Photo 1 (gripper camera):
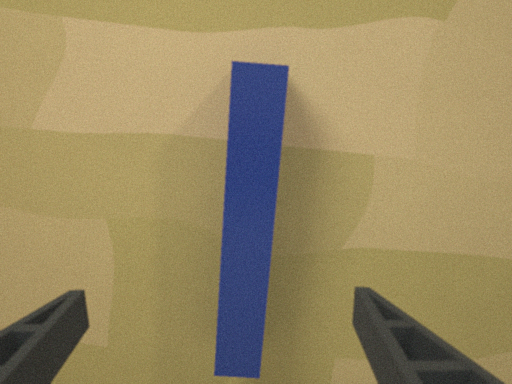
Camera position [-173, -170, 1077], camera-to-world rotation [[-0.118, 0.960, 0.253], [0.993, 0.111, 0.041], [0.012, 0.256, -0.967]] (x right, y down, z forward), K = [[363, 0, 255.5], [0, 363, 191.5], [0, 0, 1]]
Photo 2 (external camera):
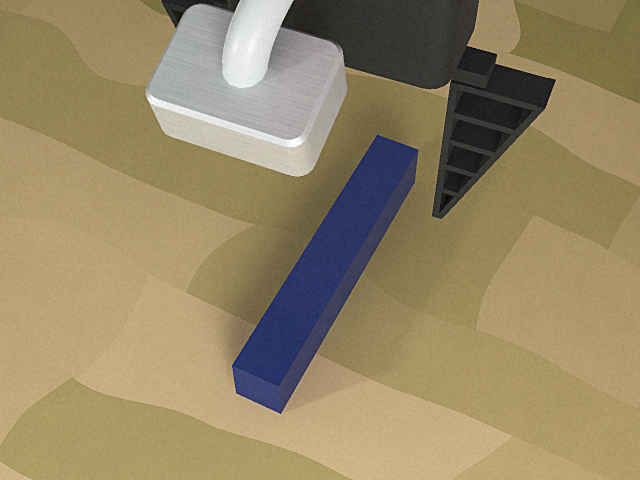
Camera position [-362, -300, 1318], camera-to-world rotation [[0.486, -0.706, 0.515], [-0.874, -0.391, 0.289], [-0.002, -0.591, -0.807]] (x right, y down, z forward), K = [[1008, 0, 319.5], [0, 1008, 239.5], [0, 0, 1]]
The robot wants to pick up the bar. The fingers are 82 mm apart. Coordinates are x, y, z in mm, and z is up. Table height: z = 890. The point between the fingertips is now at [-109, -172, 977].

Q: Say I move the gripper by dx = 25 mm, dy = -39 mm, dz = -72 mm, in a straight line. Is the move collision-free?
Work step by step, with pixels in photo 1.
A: Path of the gripper's tip: [220, 306] to [151, 263]
Height above the table: 87 mm to 16 mm
After 73 mm, a finger hits the bar at [252, 279].
Answer: No

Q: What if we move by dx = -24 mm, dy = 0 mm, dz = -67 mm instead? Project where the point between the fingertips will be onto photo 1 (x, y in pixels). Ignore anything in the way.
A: [237, 181]

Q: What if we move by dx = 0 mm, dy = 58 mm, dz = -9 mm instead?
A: [392, 307]

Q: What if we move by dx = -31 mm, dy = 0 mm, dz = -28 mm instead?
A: [235, 186]

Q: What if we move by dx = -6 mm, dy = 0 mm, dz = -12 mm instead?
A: [225, 271]

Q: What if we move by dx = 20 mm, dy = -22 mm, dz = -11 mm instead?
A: [155, 332]

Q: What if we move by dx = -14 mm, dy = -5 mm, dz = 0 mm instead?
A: [209, 264]
